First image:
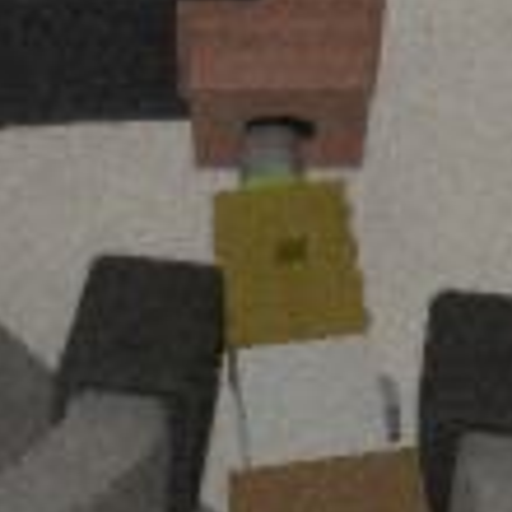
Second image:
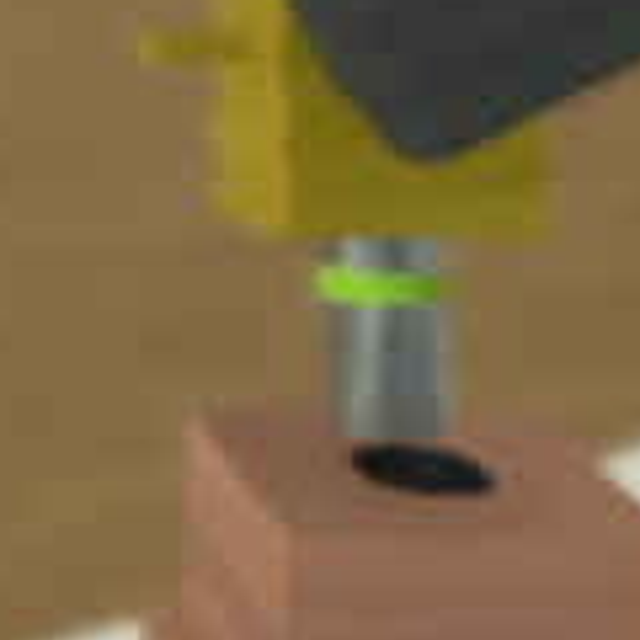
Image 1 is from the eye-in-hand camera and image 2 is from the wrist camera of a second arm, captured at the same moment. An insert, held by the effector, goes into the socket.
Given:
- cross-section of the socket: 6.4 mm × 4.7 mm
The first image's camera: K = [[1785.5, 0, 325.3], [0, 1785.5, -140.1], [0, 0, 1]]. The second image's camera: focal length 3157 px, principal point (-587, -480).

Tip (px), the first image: (266, 138)
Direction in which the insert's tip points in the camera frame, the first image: [-0.15, -0.76, 0.63]
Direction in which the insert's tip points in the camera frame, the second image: [0.00, 0.99, -0.12]
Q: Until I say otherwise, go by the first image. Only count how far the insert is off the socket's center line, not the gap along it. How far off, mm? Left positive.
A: 1 mm
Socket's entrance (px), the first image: (279, 130)
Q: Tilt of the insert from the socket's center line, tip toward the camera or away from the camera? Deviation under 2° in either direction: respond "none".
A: none
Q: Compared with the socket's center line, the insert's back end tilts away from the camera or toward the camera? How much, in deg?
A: 0°
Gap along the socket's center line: 2 mm
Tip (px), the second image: (384, 429)
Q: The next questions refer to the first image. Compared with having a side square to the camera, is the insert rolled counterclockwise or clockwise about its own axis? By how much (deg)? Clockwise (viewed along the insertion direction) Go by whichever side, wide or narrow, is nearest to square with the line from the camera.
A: Unclear from this view: somewhere between 32° clockwise and 0°. A closer look or another angle would help.
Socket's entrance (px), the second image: (420, 469)
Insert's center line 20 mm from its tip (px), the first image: (299, 355)
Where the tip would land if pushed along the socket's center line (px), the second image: (383, 478)
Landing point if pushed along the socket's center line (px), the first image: (266, 120)
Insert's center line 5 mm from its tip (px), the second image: (379, 288)
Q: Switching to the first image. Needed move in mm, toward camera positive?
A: -2 mm
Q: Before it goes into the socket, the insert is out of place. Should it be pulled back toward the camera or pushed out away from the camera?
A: Pushed out
